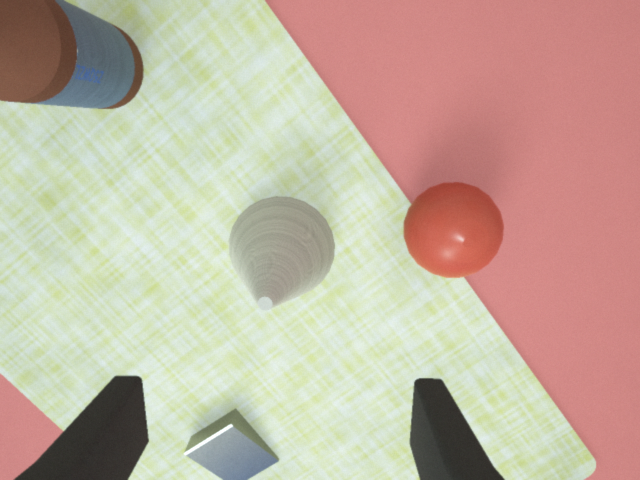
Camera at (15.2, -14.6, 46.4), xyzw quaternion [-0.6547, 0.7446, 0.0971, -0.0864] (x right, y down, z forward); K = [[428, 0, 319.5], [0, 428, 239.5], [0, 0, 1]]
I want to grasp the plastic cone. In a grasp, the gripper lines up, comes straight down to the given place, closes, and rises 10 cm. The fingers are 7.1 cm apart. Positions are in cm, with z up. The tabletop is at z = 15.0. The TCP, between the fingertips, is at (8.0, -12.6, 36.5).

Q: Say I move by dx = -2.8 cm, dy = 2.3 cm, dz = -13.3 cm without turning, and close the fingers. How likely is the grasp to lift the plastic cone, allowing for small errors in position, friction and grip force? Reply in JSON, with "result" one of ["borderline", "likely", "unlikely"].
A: {"result": "borderline"}

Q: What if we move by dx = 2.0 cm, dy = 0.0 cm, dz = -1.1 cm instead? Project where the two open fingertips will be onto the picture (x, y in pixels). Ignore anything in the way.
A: (144, 324) and (398, 326)

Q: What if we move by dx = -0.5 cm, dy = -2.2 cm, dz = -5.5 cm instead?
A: (257, 325) and (438, 327)

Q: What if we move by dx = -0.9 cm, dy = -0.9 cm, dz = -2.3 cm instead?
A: (207, 386) and (426, 388)

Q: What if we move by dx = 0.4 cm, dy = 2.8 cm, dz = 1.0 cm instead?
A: (14, 435) and (305, 438)

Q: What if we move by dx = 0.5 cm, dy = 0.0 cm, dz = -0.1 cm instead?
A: (143, 392) and (409, 394)

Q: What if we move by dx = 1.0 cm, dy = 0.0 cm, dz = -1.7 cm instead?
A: (159, 346) and (397, 348)
